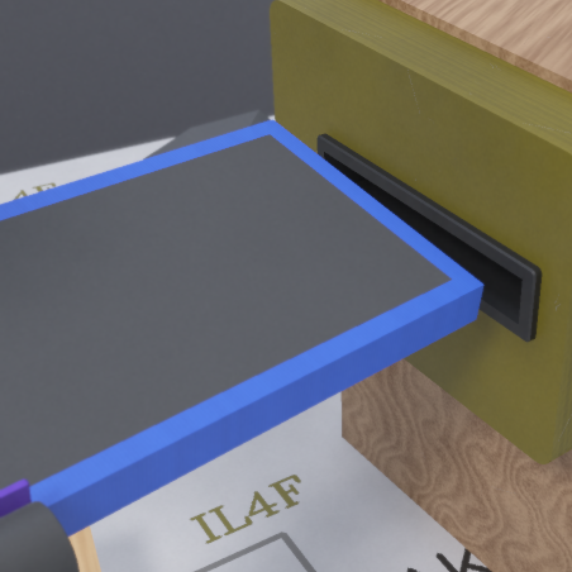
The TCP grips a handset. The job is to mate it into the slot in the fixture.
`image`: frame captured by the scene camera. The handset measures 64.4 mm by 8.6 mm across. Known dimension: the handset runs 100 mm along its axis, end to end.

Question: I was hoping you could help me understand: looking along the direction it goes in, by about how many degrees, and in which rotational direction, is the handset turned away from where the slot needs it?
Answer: 9° clockwise
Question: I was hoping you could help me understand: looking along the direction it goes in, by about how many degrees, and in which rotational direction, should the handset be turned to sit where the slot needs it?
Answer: 9° counterclockwise
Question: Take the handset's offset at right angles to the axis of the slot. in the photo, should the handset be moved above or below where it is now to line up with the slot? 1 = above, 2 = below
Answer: 2
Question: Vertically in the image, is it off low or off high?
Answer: High
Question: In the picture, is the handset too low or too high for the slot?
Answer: It's too high in the picture.
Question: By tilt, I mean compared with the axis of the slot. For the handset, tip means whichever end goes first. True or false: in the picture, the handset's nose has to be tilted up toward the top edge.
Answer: False
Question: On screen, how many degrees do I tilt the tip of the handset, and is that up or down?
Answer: 2°, down
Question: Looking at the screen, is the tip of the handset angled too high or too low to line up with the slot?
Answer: Too high
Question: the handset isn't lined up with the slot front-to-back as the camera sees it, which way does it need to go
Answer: back, away from the camera
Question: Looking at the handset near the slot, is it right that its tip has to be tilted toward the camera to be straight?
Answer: Yes
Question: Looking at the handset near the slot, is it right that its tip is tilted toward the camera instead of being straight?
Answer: No
